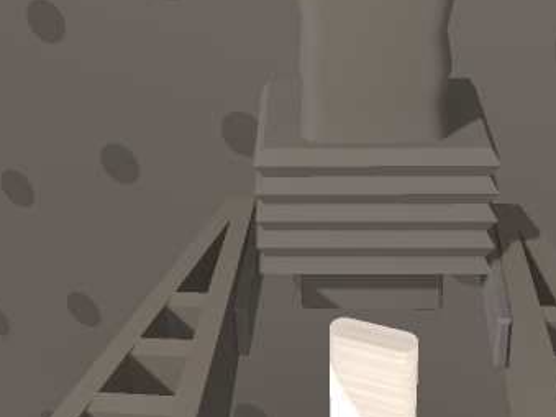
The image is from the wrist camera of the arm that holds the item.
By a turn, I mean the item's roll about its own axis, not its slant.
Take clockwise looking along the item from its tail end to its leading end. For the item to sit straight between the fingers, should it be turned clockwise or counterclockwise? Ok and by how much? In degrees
Clockwise, 3°
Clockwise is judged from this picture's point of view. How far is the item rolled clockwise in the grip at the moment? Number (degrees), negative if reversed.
-3
